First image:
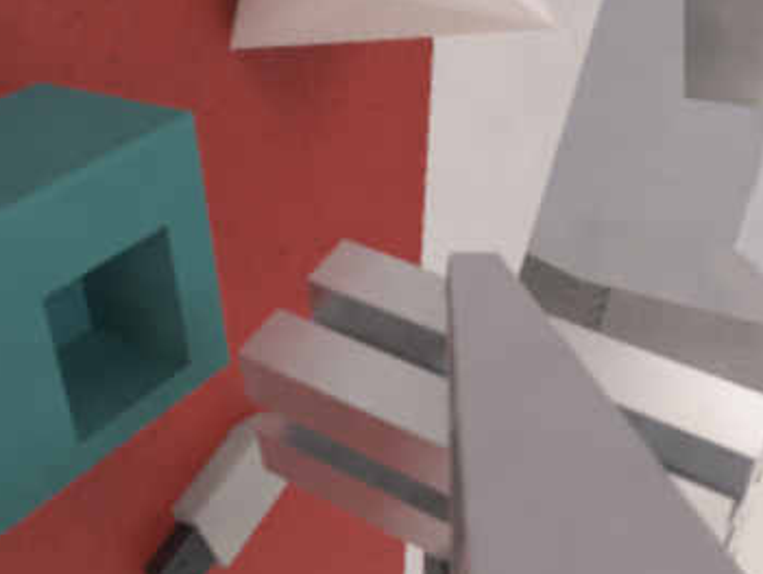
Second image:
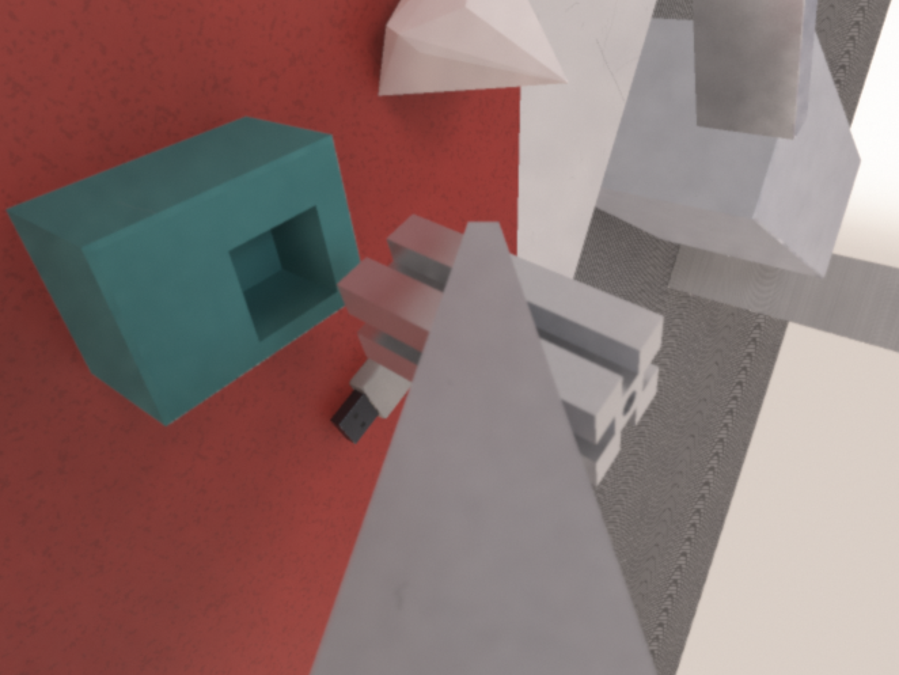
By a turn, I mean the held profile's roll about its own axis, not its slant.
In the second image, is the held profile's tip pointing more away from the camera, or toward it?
away
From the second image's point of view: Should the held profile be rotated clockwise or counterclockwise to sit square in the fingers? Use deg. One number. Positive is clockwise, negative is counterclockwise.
12
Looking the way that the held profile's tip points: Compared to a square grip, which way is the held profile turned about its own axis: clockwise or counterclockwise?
counterclockwise
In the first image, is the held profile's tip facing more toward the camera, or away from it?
away
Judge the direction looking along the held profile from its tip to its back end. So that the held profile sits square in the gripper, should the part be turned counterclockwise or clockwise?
counterclockwise
